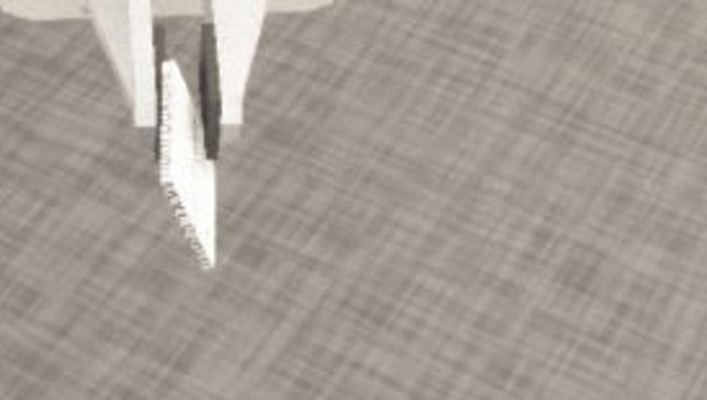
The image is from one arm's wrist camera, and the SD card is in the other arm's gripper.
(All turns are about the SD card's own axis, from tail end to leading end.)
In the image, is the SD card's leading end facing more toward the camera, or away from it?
toward
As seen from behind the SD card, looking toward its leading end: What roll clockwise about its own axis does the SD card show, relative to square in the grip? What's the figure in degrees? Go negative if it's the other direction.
+21
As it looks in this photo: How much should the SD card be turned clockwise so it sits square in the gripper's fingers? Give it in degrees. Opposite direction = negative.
+21
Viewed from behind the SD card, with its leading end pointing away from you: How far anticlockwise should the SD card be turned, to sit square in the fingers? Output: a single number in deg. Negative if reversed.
+21
